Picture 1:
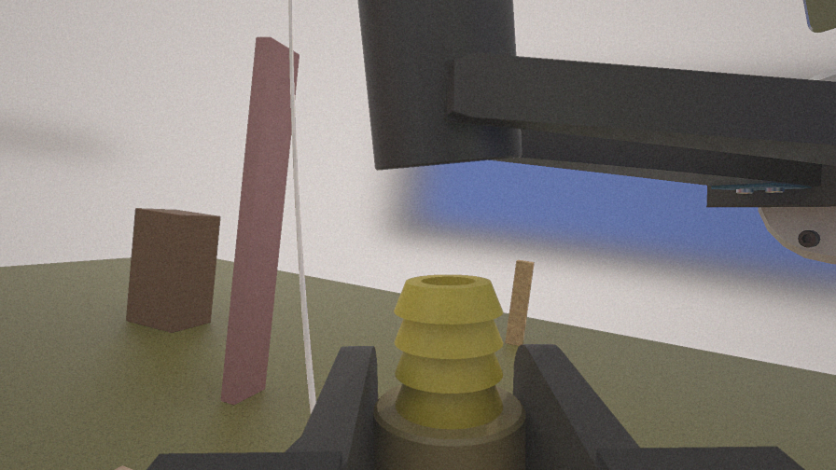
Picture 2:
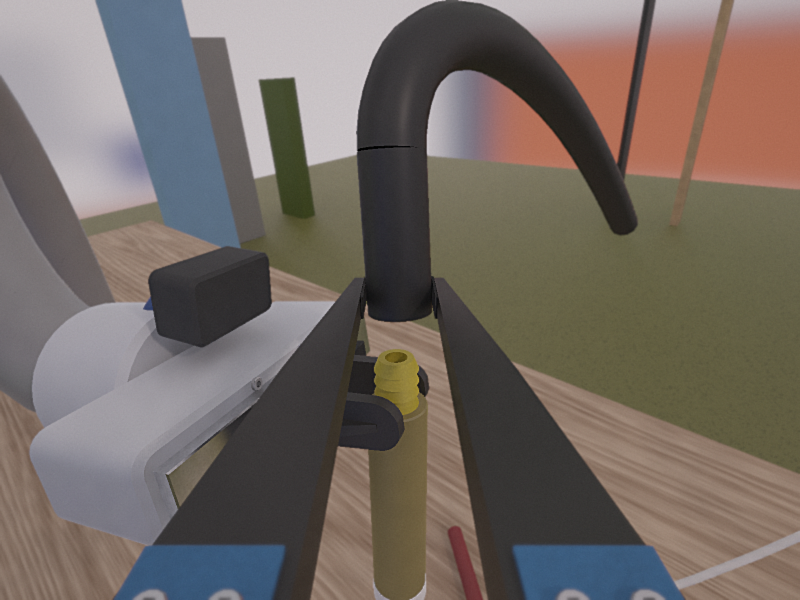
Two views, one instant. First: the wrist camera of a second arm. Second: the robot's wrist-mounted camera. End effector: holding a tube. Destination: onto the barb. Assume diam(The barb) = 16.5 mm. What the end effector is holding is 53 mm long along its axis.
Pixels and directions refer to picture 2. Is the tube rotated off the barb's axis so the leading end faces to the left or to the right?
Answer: Right
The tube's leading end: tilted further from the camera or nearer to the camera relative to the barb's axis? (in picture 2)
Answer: Nearer
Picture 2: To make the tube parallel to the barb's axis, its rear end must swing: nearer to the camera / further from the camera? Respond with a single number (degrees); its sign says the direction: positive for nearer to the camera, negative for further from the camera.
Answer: +6
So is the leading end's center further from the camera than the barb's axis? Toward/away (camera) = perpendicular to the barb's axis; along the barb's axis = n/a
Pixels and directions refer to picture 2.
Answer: No
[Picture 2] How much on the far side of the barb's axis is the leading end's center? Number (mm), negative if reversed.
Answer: -0.8
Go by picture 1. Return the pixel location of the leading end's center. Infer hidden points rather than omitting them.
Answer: [447, 163]
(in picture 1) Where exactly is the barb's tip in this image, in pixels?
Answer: [448, 280]
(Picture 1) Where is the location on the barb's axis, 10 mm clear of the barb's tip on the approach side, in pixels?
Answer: [447, 214]
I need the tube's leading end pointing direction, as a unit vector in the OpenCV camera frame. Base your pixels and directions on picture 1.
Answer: [0.09, 0.99, 0.14]
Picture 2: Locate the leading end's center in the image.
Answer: [400, 312]
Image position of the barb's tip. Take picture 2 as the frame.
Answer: [396, 357]
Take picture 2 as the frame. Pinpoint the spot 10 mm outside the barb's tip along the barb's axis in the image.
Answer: [395, 331]
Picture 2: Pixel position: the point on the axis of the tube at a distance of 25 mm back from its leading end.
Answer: [396, 240]
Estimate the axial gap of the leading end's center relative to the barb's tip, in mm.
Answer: 17.7
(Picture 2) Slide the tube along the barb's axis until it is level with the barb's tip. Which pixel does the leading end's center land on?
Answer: [400, 358]
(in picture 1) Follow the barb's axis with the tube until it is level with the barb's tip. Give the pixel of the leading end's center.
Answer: [448, 278]
